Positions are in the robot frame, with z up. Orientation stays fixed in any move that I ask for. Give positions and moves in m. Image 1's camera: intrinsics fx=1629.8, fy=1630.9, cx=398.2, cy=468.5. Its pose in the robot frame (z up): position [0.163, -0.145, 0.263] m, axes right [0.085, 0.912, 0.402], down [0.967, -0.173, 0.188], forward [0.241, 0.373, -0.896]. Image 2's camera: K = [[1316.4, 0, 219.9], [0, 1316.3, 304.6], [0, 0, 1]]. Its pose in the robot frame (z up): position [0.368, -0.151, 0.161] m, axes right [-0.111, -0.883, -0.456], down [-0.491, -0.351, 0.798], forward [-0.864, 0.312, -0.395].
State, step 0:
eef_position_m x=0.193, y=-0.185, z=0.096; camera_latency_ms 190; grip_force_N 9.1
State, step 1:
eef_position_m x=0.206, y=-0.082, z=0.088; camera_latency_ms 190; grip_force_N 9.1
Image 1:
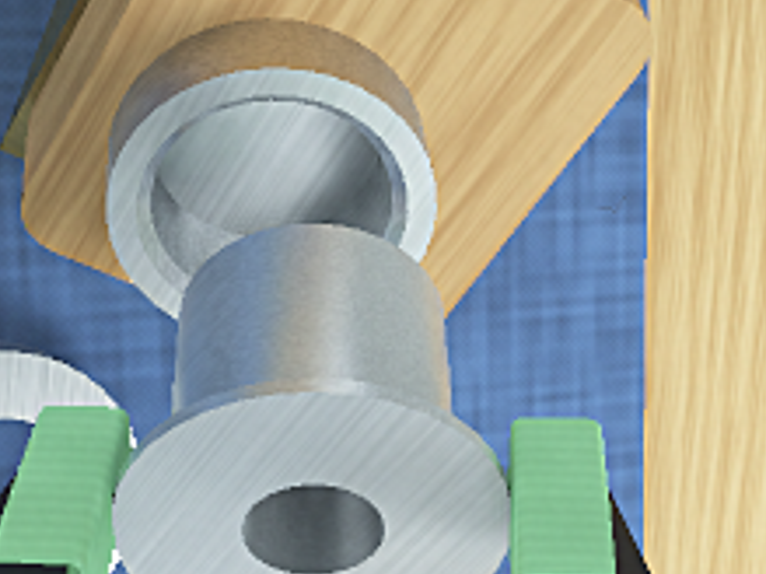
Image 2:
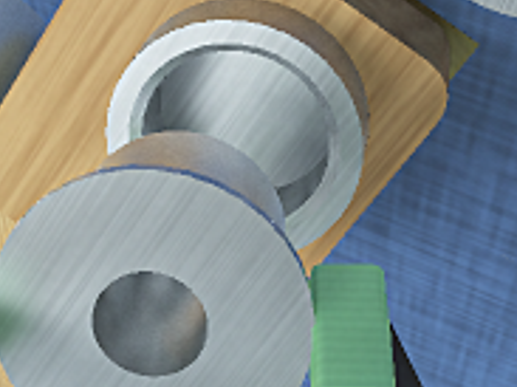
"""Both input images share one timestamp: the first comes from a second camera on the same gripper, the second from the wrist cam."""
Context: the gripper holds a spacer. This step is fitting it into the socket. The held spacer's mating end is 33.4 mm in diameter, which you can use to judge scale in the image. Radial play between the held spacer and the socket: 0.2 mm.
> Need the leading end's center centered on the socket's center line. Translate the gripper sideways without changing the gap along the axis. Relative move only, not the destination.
x=0.002, y=-0.003, z=-0.002
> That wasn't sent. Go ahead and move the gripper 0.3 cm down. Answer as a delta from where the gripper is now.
x=0.000, y=0.000, z=-0.003
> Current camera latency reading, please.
190 ms
